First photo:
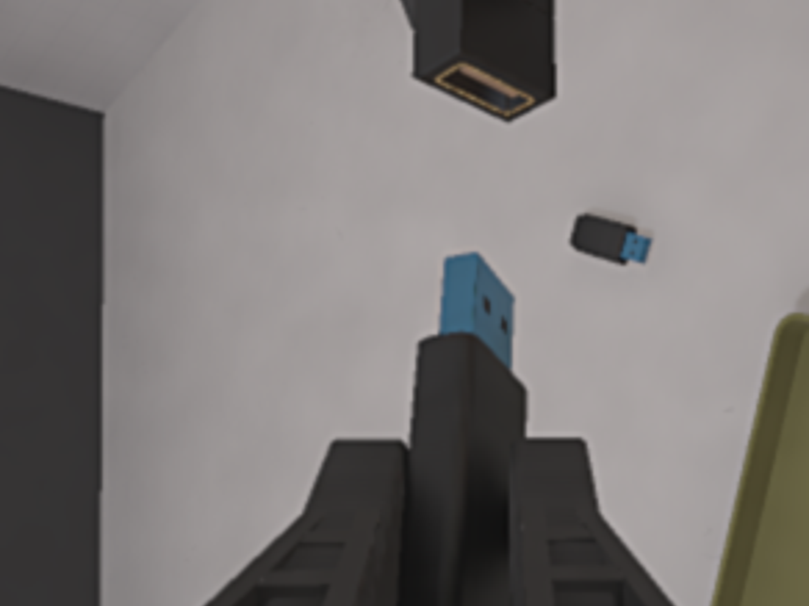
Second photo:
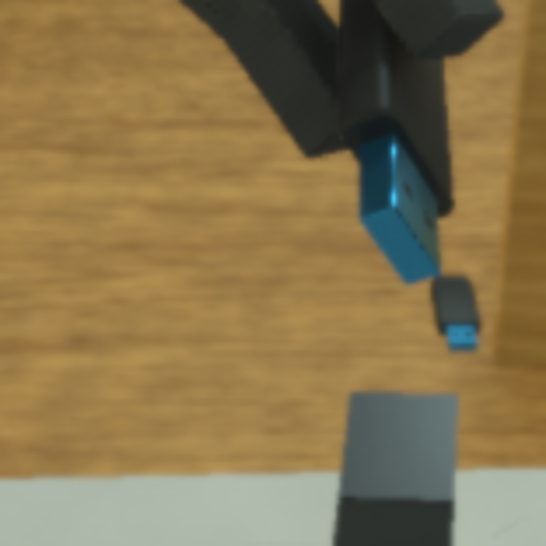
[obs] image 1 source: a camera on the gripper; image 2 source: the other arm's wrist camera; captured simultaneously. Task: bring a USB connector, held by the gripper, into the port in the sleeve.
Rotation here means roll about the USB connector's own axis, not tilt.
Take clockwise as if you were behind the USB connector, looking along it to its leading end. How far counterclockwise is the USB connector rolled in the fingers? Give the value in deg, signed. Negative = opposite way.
22

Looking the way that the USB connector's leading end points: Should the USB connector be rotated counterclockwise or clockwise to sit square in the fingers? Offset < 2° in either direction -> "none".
clockwise

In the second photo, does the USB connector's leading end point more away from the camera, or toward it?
toward

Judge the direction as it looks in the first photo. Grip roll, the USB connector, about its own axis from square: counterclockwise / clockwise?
counterclockwise

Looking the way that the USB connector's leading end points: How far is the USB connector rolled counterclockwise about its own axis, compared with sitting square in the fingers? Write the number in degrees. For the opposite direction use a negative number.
22
